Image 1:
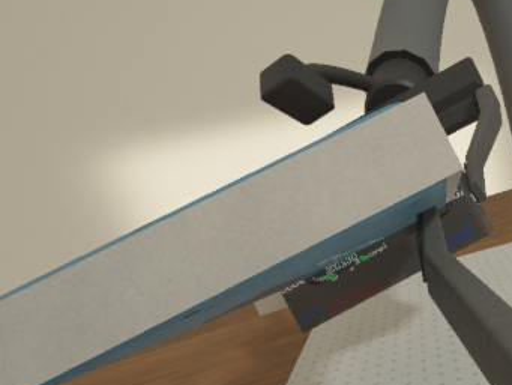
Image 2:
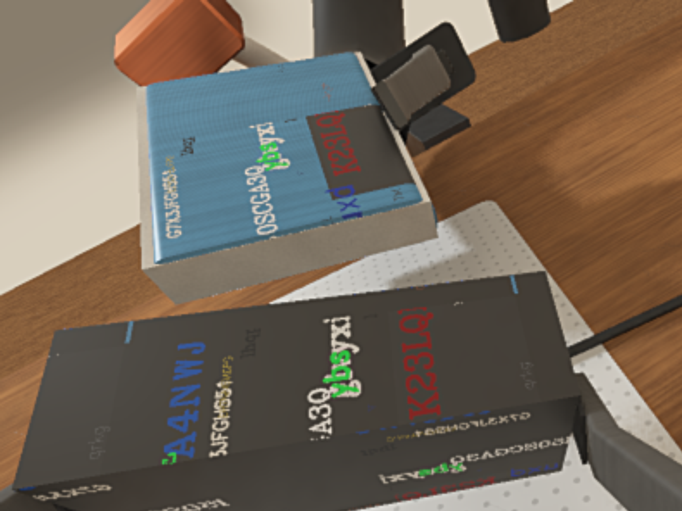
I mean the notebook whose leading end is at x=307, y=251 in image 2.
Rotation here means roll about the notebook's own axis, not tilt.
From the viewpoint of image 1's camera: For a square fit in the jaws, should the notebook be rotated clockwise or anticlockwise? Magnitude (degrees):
20.5° clockwise
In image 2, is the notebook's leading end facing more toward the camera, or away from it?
Toward
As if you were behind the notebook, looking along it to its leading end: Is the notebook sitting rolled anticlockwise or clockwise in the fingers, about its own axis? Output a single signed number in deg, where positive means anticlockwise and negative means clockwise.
20.5
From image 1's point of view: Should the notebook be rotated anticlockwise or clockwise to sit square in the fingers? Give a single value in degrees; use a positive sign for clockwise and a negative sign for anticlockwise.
20.5
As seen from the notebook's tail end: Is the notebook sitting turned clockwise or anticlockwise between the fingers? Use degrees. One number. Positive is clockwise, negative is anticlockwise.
-20.5
